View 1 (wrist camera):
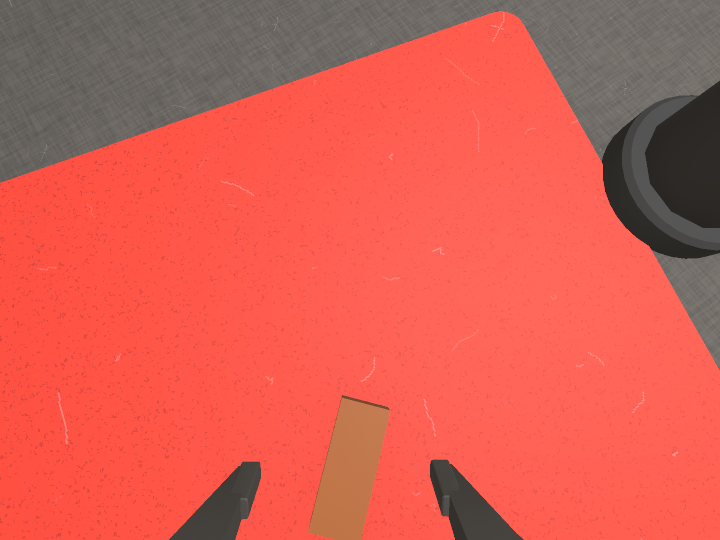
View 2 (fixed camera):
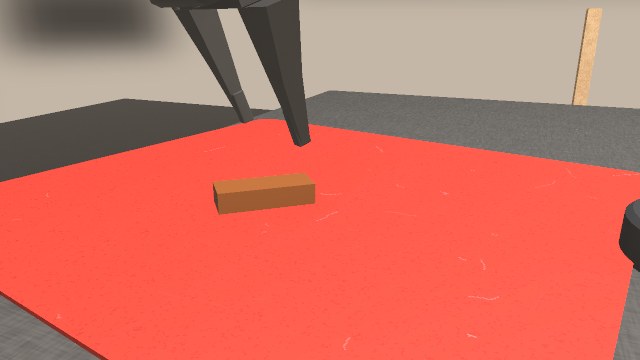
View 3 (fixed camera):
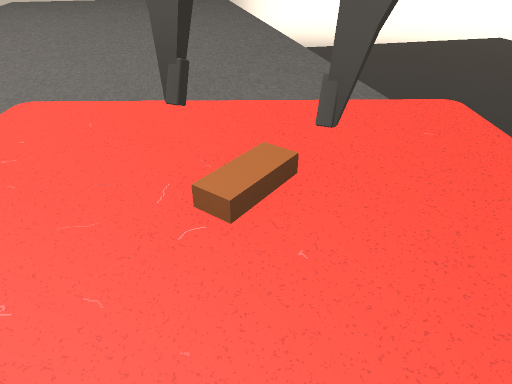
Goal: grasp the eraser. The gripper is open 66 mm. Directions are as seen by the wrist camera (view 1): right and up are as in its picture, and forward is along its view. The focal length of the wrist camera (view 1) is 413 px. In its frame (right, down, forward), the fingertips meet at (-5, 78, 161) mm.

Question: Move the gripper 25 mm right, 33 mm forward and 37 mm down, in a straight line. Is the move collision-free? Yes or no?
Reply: No

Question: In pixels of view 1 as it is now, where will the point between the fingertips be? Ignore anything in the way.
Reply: (401, 513)

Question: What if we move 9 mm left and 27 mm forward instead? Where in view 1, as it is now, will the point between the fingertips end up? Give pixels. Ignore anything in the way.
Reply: (327, 440)

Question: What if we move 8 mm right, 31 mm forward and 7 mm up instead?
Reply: (364, 422)

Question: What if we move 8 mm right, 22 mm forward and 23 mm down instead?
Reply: (365, 495)
